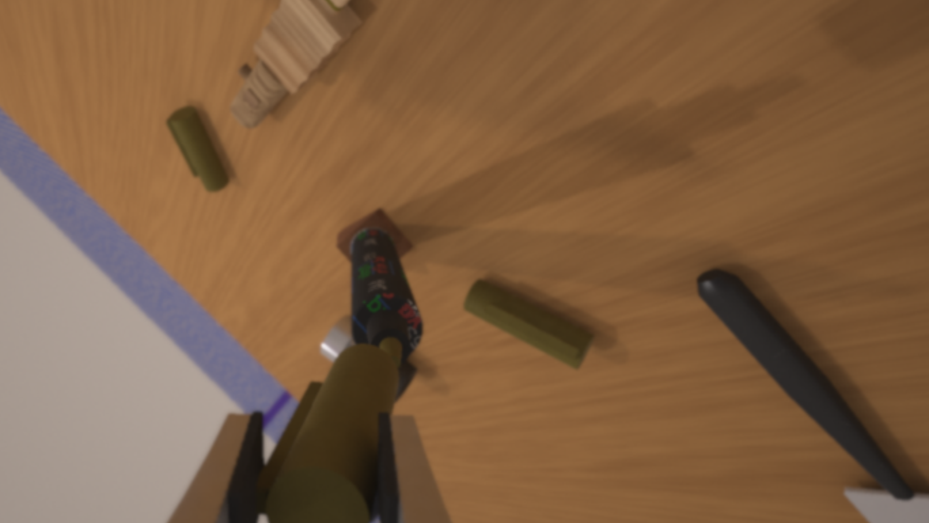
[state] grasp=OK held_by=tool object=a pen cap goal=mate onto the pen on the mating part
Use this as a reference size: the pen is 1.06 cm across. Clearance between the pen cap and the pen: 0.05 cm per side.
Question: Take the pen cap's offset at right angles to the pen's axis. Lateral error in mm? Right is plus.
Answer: -6.3 mm

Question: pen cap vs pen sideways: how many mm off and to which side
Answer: 6.3 mm, left

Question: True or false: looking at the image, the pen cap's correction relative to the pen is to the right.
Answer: True

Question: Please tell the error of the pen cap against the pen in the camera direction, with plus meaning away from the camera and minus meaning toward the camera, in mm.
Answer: -0.8 mm

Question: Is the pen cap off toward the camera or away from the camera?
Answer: toward the camera

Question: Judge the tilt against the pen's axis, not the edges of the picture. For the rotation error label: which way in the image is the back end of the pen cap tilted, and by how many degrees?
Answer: Left, 9.3°
